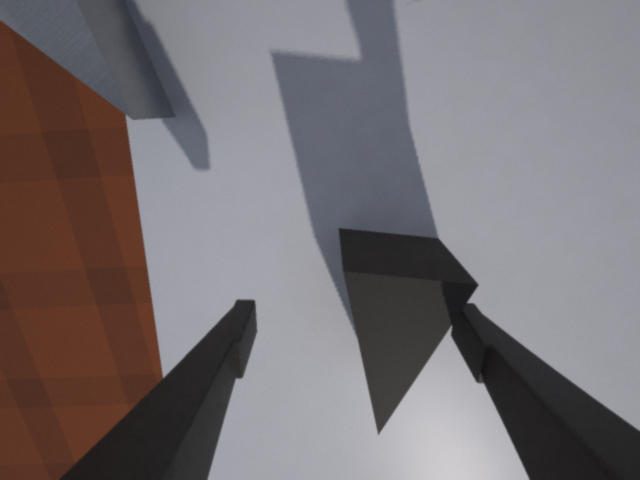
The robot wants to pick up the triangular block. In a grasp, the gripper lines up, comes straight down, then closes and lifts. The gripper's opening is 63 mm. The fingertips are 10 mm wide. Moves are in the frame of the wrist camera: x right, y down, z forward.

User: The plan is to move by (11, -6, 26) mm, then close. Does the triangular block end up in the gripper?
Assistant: Yes

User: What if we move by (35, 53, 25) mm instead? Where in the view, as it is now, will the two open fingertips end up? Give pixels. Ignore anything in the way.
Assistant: (356, 436) and (517, 439)

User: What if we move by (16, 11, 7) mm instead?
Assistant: (307, 344) and (492, 348)

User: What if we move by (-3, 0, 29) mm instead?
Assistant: (261, 301) and (418, 303)
